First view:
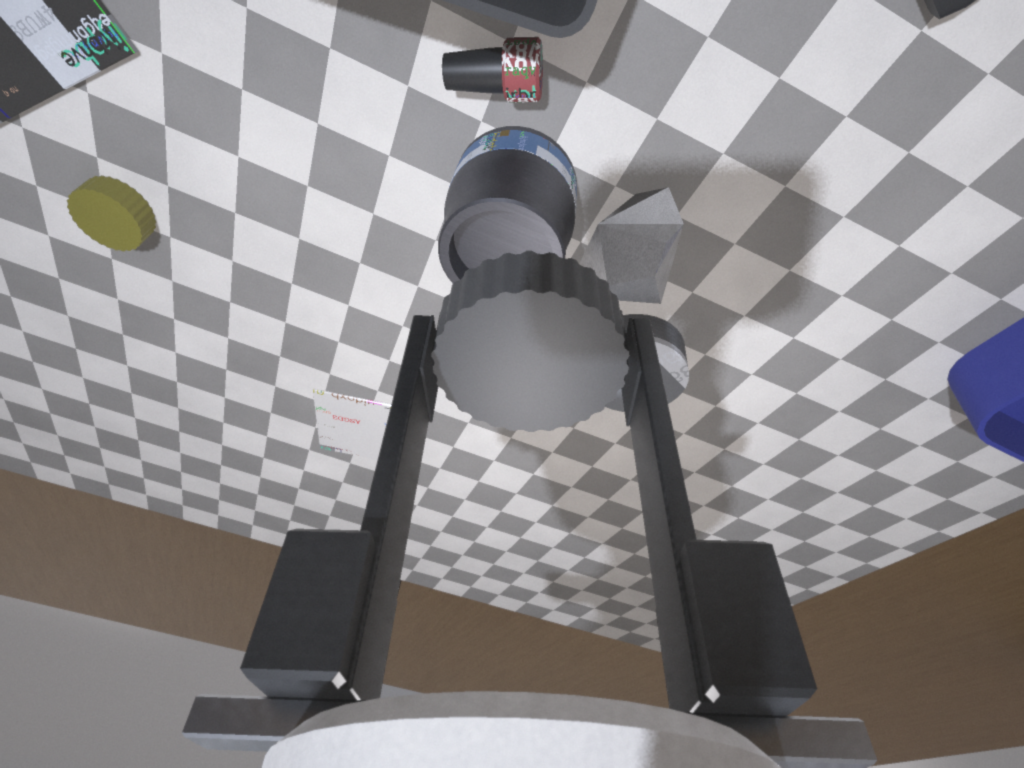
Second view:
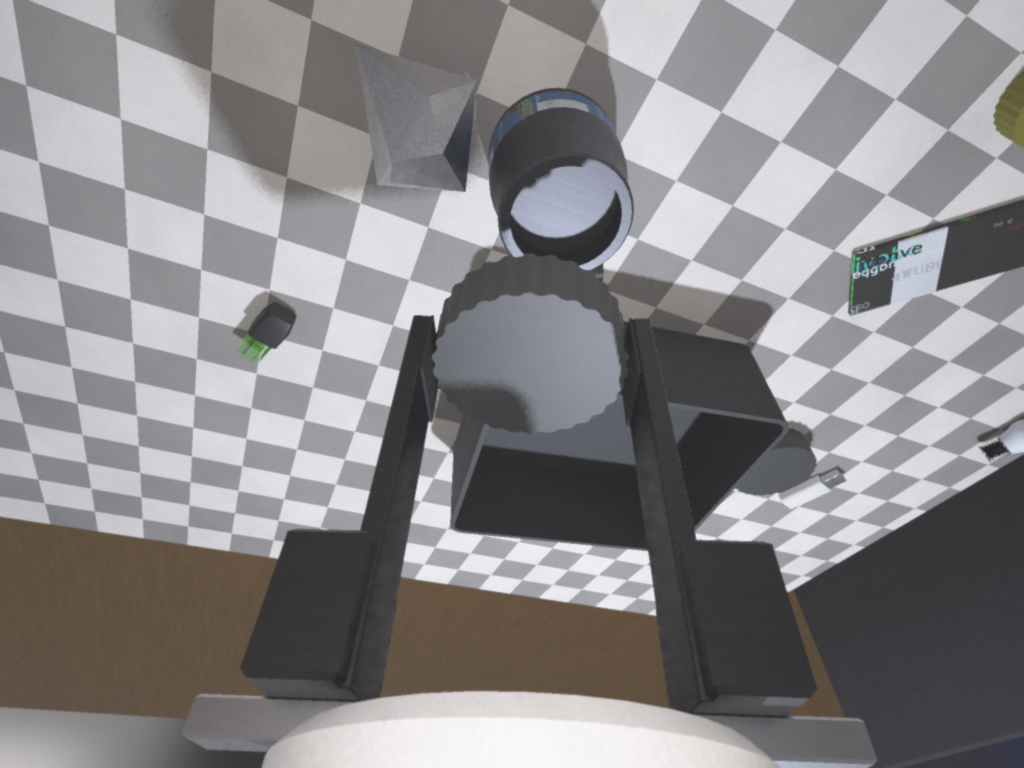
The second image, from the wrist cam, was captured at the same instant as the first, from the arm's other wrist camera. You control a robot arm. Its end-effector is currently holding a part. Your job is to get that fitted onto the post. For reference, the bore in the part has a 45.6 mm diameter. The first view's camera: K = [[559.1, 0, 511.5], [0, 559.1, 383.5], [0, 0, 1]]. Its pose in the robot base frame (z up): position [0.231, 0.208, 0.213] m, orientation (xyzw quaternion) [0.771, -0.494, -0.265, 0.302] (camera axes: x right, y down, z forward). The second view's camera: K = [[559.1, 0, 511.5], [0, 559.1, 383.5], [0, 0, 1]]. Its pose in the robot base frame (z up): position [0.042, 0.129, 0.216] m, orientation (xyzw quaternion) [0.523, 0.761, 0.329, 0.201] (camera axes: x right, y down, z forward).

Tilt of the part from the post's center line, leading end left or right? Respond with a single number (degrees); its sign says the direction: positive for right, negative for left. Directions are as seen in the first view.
-4

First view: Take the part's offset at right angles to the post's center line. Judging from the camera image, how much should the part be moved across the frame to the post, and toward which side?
12.9 mm toward the left

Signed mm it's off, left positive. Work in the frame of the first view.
-12.9 mm

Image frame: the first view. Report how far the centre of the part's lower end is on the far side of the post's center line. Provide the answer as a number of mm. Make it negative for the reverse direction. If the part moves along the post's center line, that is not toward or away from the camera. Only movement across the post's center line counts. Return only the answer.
-10.4

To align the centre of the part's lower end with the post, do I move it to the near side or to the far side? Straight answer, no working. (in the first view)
Far side

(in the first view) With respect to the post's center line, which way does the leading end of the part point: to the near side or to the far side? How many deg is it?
Far side, 1°
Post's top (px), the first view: (500, 258)
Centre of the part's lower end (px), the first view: (530, 329)
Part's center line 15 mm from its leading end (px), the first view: (529, 367)
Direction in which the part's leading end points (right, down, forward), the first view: [0.04, -0.72, 0.69]
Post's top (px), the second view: (565, 221)
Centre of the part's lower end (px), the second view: (530, 331)
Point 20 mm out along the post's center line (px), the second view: (573, 254)
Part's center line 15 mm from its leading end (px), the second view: (530, 369)
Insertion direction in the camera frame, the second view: [-0.04, -0.71, 0.70]
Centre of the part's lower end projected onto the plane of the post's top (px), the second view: (522, 244)
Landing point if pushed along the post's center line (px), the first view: (542, 239)

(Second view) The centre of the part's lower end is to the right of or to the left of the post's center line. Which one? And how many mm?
Left, 15.5 mm

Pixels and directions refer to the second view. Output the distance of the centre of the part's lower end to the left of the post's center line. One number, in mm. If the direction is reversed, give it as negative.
15.5
